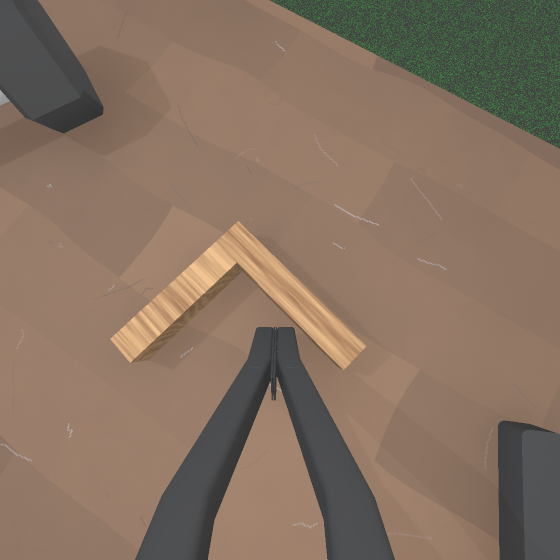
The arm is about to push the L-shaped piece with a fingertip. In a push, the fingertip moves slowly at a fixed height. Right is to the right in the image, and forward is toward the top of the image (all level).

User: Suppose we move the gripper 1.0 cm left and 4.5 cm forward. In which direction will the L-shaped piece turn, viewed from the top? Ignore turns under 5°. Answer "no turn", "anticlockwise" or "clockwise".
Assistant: anticlockwise

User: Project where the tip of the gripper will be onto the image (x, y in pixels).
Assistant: (257, 254)

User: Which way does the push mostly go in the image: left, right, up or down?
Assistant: up

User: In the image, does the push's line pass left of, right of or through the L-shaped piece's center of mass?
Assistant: Right of it
